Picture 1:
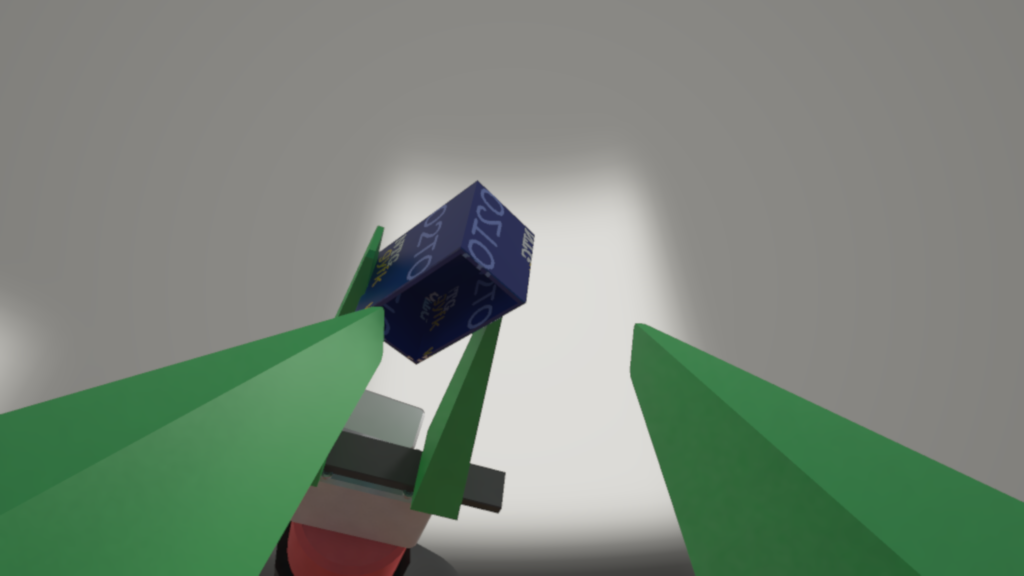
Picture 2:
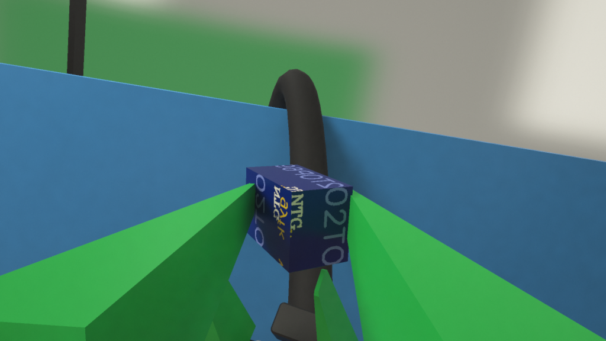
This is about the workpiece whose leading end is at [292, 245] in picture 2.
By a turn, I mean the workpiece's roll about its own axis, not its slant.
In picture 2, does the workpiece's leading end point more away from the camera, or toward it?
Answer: Away

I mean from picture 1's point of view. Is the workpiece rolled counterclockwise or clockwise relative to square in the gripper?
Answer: Clockwise
